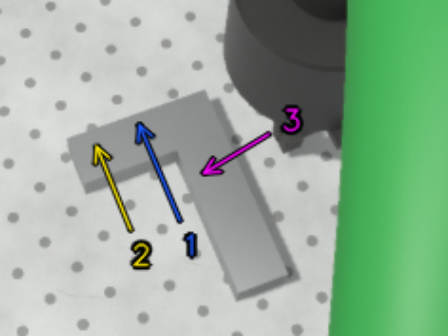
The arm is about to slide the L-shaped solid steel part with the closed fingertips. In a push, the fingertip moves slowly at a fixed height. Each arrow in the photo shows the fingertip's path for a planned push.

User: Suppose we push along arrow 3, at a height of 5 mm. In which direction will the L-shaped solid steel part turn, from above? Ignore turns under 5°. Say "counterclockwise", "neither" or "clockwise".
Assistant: neither

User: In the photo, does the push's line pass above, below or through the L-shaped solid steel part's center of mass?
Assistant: Through it

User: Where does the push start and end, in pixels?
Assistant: From [268, 134] to [204, 172]
